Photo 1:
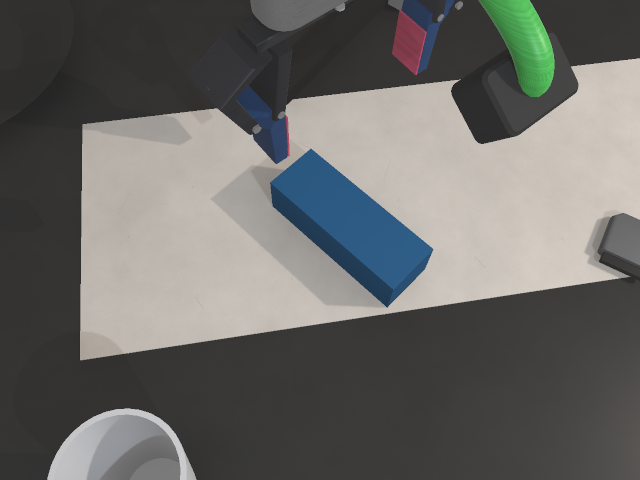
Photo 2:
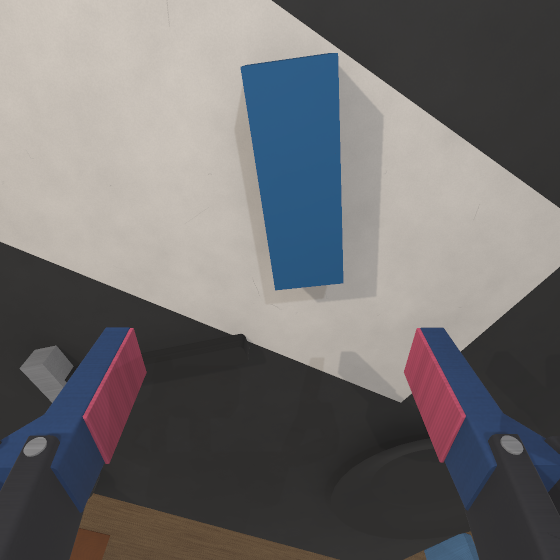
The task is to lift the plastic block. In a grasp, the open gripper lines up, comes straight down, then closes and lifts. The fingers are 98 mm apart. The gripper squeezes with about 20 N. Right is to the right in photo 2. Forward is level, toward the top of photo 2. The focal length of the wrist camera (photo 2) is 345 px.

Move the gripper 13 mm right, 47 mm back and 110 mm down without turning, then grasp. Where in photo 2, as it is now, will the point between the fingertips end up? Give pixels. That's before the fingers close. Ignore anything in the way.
(295, 286)

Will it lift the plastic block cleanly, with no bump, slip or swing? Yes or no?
No

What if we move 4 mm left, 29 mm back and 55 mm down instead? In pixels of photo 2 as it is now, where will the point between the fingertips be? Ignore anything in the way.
(268, 316)

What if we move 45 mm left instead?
(152, 351)

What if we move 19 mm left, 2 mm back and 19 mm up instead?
(217, 398)

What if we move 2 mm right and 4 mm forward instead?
(281, 342)

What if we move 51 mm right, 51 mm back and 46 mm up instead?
(429, 556)

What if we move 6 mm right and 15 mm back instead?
(292, 379)

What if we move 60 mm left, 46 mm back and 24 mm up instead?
(118, 486)

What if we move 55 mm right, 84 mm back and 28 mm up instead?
(405, 539)
